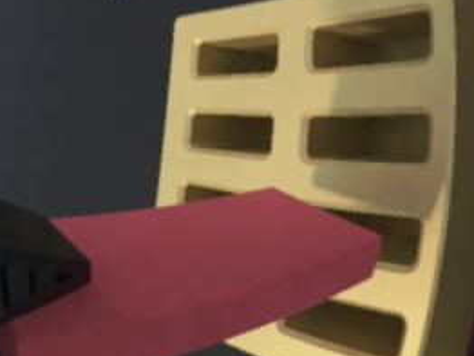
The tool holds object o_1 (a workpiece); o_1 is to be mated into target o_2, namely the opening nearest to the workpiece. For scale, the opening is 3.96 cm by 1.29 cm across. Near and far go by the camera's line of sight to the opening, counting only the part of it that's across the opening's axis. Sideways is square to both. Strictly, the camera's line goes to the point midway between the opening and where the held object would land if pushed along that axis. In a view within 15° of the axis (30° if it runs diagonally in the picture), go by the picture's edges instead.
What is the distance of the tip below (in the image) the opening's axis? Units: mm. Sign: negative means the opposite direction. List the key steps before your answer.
Tip at (318, 229), opening at (351, 235)
Gap along the axis ≈ 17.1 mm
Pushed straight in, it lands at (354, 221)
Its miss has a component of 12.3 px toward the top of the picture
Scale that way ≈ 3.55 px/mm
Offset = 12.3 / 3.55 = 3.5 mm
=> -3.5
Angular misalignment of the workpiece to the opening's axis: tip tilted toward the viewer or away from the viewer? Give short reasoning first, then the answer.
Tip at (318, 229)
50 mm back along its center line: (139, 277)
If it were straight, that would be at (155, 253)
The difference has a component of 21.3 px away from the viewer
At about 3.22 px/mm, that's 21.3 / 3.22 = 6.6 mm
Its back end leans asin(6.6 / 50) = 8° that way, so its tip points toward the viewer
=> Toward
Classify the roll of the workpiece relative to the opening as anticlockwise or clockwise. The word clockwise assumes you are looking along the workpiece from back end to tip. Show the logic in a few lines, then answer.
Across its tip, its midline runs from (314, 247) to (322, 211)
Matched to the opening, that would run from (317, 249) to (319, 210)
So it's rolled about 12° clockwise
=> Clockwise
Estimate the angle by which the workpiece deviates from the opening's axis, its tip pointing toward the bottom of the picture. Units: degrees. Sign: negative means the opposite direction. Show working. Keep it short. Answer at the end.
Tip at (318, 229)
50 mm back along its center line: (139, 277)
If it were straight, that would be at (155, 253)
The difference has a component of 22.2 px toward the bottom of the picture
At about 5.12 px/mm, that's 22.2 / 5.12 = 4.3 mm
Its back end leans asin(4.3 / 50) = 5° that way, so its tip points toward the top of the picture
=> -5
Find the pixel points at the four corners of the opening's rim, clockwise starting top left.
(297, 204), (419, 219), (412, 268), (292, 246)
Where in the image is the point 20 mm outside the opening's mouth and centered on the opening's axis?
(308, 245)
